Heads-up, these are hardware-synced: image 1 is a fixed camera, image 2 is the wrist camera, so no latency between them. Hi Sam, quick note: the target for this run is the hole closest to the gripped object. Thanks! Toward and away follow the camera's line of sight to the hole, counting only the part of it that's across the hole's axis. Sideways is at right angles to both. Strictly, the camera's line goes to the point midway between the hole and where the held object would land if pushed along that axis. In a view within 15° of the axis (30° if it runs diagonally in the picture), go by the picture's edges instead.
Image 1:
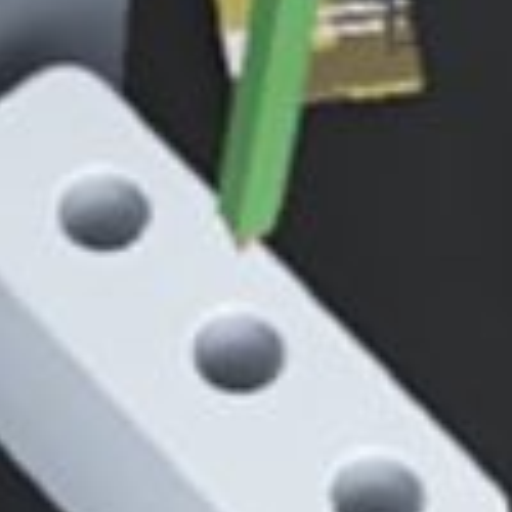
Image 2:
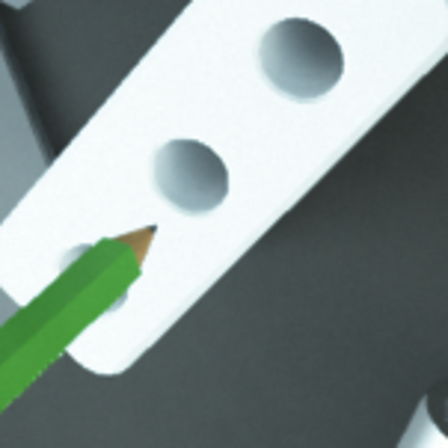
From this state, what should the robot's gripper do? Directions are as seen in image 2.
Swing the gripped object's back end 4° closer to the camera, pivoting on its leading end. Move the gripped object 1 mm left and 3 mm farther from the camera. Then slide it straight in.
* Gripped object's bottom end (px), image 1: [240, 250]
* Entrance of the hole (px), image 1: [237, 349]
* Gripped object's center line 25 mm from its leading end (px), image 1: [258, 151]
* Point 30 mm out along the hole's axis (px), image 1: [254, 223]
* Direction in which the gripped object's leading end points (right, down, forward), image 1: [-0.06, 0.37, 0.93]
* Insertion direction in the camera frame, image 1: [-0.04, 0.43, 0.90]
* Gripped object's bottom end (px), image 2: [155, 225]
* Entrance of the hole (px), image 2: [189, 176]
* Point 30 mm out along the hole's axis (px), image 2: [94, 271]
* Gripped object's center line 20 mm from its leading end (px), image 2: [77, 298]
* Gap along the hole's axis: 18 mm
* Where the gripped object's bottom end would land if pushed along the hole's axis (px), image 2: [210, 170]
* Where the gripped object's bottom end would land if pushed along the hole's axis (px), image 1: [230, 326]

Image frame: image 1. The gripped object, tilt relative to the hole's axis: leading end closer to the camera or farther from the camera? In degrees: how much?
4° farther

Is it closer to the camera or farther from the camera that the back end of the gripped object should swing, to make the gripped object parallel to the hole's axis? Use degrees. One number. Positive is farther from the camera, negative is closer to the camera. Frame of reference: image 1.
+4

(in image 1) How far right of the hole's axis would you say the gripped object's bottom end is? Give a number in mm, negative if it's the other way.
-1

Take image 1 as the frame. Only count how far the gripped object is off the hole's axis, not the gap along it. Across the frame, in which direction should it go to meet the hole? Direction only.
right
